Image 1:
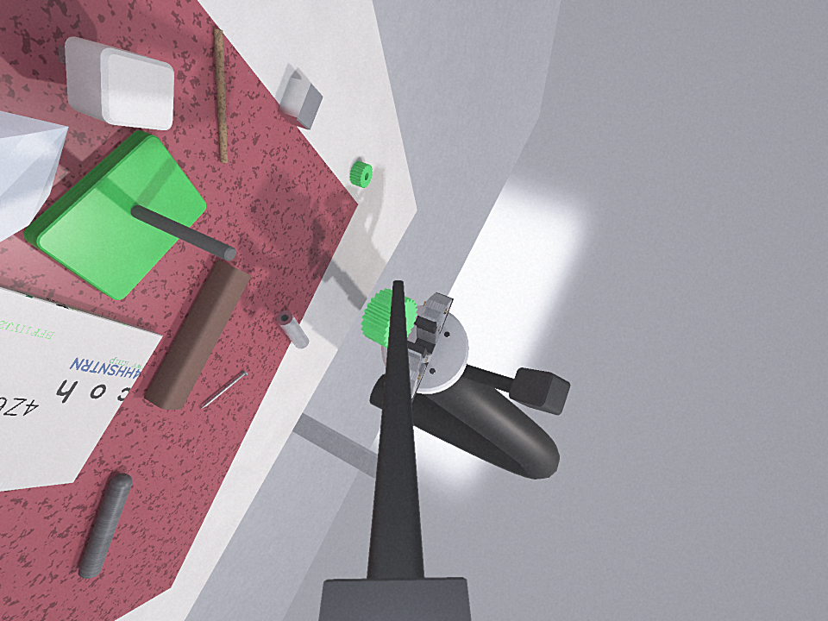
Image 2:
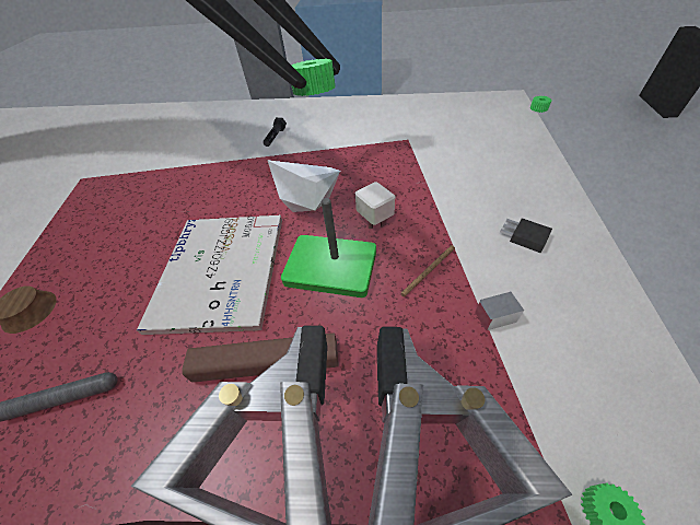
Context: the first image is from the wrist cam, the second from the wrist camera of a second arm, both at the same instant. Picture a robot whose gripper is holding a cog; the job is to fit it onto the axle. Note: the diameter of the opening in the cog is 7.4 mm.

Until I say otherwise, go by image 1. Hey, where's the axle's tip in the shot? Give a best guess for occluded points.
[231, 254]

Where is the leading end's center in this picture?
[378, 313]

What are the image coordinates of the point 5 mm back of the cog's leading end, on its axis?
[387, 317]

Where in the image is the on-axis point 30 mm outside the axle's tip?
[282, 278]

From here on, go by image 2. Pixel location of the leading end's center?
[314, 90]

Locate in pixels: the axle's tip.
[325, 200]

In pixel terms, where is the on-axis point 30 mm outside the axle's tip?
[320, 164]

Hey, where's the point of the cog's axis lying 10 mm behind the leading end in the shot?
[310, 68]

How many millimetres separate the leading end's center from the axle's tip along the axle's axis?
76.9 mm

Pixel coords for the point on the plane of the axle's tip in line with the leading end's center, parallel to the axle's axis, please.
[330, 202]

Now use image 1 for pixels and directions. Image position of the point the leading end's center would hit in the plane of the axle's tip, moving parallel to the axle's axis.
[239, 250]

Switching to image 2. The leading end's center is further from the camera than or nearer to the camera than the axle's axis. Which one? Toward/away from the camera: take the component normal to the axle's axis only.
Nearer

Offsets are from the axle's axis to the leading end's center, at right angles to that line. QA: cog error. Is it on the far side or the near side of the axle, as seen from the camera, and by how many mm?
Near side, 3.4 mm

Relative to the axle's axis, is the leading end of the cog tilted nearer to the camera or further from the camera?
Nearer

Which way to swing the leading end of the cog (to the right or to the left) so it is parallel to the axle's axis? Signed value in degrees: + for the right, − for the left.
-2.0
